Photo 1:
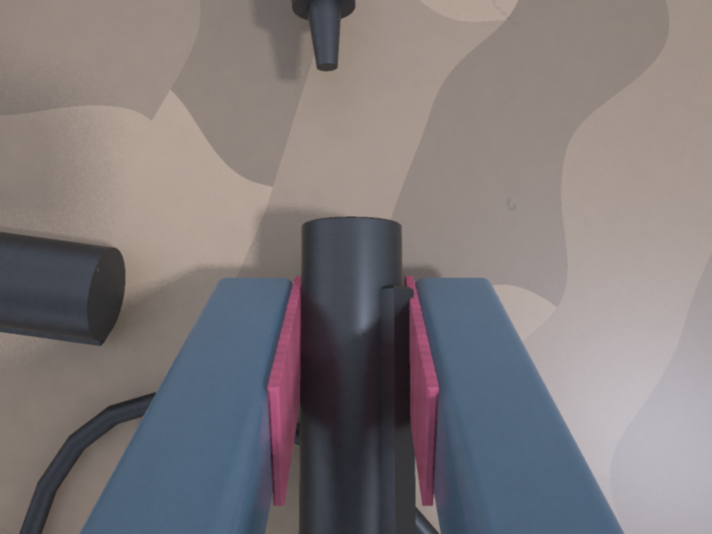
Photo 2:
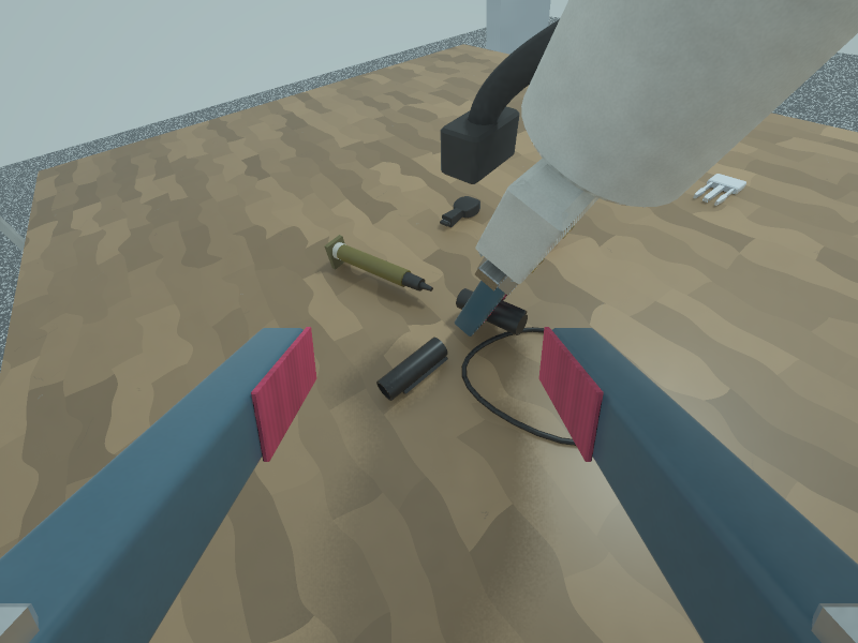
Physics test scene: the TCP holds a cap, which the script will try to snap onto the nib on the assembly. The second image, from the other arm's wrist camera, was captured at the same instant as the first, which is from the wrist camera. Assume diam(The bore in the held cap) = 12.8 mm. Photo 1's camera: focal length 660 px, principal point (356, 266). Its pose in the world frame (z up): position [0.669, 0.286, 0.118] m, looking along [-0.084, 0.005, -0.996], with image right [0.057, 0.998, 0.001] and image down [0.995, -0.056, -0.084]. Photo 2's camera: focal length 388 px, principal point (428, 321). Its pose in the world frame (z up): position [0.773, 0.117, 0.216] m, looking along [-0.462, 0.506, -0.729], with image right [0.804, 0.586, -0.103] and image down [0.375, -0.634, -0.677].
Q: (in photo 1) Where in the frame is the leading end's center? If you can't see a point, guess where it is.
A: (351, 225)

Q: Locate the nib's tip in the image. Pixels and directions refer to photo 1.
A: (327, 67)

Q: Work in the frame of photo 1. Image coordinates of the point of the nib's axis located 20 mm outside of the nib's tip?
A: (333, 190)

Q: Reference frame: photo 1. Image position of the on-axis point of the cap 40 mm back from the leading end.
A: (351, 490)

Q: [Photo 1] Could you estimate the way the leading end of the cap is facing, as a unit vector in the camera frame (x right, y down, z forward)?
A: [0.00, -0.99, 0.10]

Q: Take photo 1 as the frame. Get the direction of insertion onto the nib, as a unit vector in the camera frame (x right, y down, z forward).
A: [-0.06, -0.99, 0.08]

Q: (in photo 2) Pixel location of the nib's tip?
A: (431, 289)

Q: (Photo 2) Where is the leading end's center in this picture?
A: (461, 298)

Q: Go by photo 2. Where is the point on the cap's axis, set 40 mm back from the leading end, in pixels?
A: (509, 319)

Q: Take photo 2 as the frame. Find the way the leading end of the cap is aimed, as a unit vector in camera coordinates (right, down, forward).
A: [-0.77, -0.40, 0.50]

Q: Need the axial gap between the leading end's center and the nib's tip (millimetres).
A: 26 mm

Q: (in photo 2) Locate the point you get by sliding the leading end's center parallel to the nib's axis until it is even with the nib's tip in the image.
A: (433, 286)

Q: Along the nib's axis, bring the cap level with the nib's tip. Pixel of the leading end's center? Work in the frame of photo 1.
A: (342, 63)

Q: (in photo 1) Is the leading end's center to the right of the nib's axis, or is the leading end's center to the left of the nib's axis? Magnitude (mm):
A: right, 2 mm

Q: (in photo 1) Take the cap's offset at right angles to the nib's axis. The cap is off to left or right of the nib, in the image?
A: Right

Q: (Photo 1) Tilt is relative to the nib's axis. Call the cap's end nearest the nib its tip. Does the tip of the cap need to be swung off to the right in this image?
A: No.

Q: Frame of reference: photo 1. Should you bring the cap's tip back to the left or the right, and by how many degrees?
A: The left, 3°

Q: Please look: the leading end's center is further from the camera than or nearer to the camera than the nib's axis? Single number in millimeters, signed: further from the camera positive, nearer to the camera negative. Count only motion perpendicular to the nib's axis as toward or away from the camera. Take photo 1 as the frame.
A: -1

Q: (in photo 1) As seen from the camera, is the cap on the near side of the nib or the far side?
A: near
